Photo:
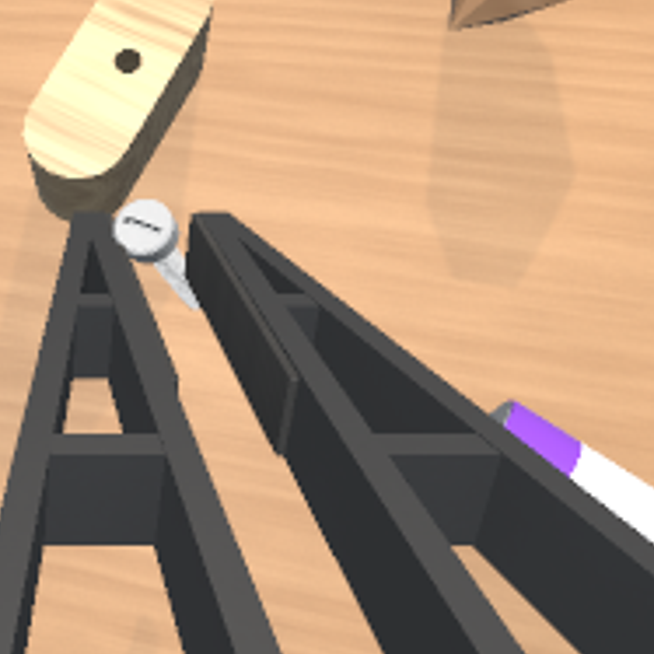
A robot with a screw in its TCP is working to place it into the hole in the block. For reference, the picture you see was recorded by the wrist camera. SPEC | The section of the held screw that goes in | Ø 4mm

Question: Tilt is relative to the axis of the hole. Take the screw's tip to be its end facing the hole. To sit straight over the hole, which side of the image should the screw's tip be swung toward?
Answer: Left

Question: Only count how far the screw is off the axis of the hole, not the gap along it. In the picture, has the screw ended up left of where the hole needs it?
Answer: No

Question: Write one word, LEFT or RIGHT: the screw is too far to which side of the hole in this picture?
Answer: RIGHT

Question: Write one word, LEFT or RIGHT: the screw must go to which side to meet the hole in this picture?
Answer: LEFT

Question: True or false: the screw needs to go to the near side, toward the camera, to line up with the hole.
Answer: False

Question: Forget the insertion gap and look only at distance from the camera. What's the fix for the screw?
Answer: Move it away from the camera.
